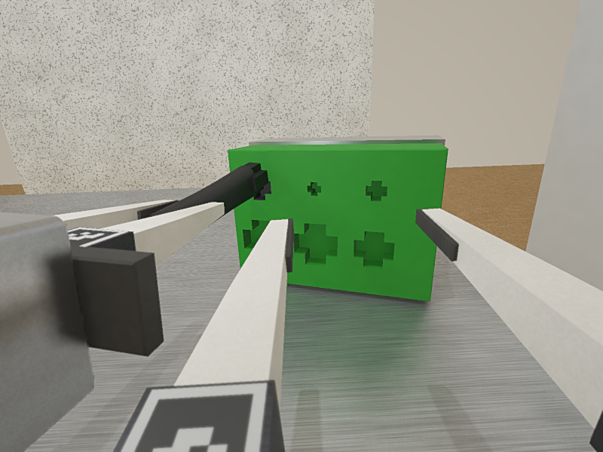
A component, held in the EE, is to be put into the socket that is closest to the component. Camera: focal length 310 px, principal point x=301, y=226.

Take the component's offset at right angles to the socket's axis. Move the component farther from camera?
Yes
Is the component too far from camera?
No
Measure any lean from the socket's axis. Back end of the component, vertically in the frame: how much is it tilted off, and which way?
6°, down
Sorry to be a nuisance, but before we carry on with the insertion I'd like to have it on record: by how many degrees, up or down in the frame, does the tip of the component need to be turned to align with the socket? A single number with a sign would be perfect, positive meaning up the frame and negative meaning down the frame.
-6°
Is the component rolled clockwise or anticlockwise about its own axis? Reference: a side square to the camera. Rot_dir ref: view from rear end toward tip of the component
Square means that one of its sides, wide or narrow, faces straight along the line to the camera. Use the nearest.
Clockwise
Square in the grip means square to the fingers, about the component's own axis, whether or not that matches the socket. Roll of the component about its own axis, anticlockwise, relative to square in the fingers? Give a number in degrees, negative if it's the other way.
2
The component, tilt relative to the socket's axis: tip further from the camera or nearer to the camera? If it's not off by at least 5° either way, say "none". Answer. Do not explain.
Nearer
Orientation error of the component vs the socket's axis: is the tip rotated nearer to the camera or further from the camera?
Nearer
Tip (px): x=257, y=175
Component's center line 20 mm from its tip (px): x=238, y=186
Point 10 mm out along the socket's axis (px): x=251, y=190
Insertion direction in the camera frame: [0.29, -0.32, 0.90]
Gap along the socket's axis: 0.3 cm
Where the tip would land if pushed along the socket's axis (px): x=259, y=174
